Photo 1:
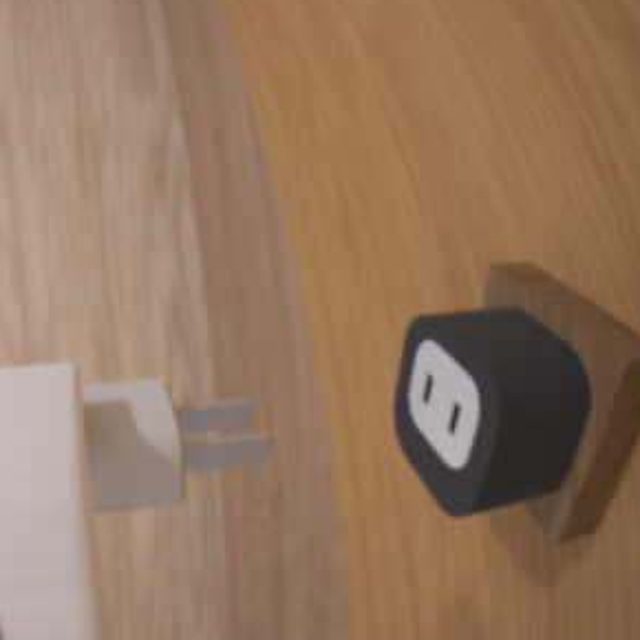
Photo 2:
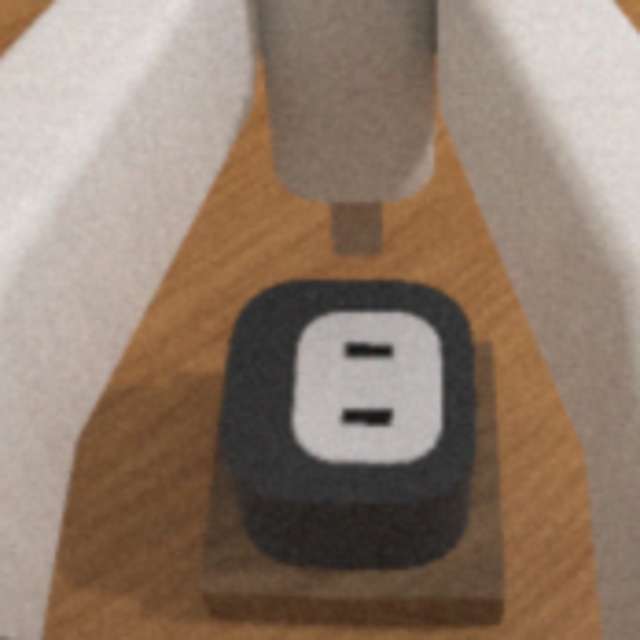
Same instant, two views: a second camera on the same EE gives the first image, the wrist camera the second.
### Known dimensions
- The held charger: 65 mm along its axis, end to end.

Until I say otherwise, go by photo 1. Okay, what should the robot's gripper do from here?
It's lined up and straight, so slide it straight in.
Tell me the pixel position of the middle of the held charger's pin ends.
(260, 429)
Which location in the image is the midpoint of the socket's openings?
(440, 403)
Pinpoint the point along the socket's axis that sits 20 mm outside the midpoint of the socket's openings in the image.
(365, 414)
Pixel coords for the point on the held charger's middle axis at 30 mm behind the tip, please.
(117, 445)
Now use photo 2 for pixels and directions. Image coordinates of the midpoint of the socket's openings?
(367, 383)
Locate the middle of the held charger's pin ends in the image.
(359, 215)
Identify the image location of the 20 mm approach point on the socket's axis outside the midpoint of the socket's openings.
(364, 315)
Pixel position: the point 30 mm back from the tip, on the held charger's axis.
(353, 53)
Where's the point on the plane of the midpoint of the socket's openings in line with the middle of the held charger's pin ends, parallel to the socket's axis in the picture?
(368, 385)
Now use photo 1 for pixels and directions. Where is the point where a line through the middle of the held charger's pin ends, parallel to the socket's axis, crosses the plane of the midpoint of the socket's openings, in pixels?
(441, 404)
